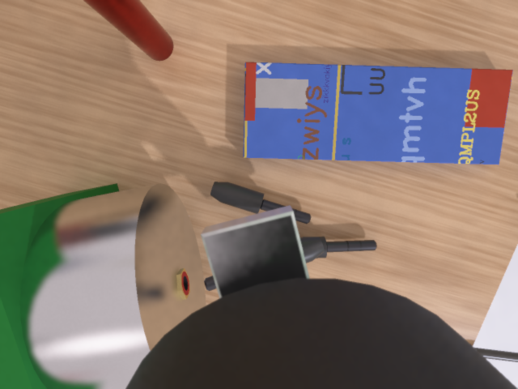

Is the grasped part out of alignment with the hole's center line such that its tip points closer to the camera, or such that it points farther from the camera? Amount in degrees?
Closer, 7°
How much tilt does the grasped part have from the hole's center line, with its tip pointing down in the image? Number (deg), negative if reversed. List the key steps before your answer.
Tip at (205, 285)
50 mm back along its center line: (303, 250)
If it were straight, that would be at (309, 265)
The difference has a component of 16.6 px up in the image
At about 2.14 px/mm, that's 16.6 / 2.14 = 7.8 mm
Its rear end leans asin(7.8 / 50) = 9° that way, so its tip points down in the image
=> 9
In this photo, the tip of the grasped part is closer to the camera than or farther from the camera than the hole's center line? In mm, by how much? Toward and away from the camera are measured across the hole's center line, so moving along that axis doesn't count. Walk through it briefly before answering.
Tip at (205, 285), hole at (185, 283)
Gap along the axis ≈ 8.4 mm
Pushed straight in, it lands at (188, 288)
Its miss has a component of 2.0 px farther from the camera
Scale that way ≈ 0.66 px/mm
Offset = 2.0 / 0.66 = 3.0 mm
=> Farther, 3.0 mm
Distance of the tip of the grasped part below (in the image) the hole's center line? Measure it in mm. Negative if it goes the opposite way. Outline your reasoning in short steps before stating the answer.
Tip at (205, 285), hole at (185, 283)
Gap along the axis ≈ 8.4 mm
Pushed straight in, it lands at (188, 288)
Its miss has a component of 5.7 px down in the image
Scale that way ≈ 2.2 px/mm
Offset = 5.7 / 2.2 = 2.6 mm
=> 2.6
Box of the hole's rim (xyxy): [183, 275, 187, 290]
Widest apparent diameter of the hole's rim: 15 px
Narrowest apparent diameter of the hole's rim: 4 px
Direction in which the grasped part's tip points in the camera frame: [-0.94, 0.31, -0.13]
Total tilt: 11°
